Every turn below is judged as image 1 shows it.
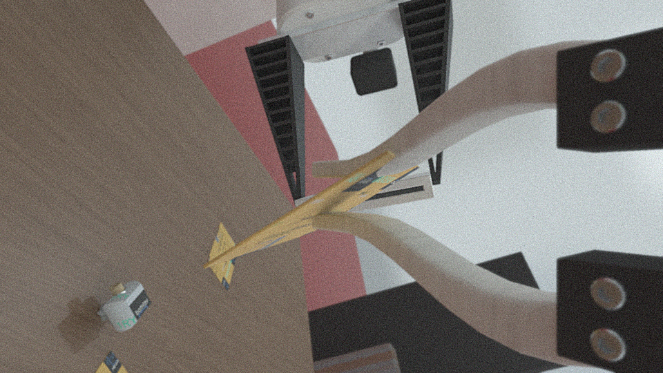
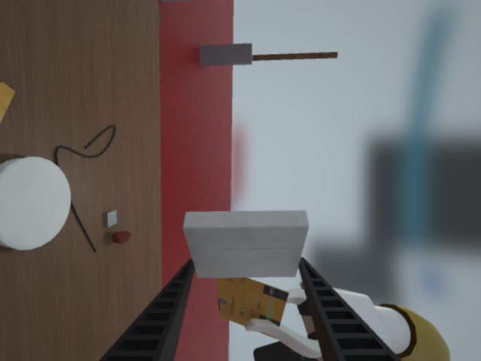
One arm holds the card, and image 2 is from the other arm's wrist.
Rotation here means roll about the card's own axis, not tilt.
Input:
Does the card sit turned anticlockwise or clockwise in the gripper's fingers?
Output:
Anticlockwise
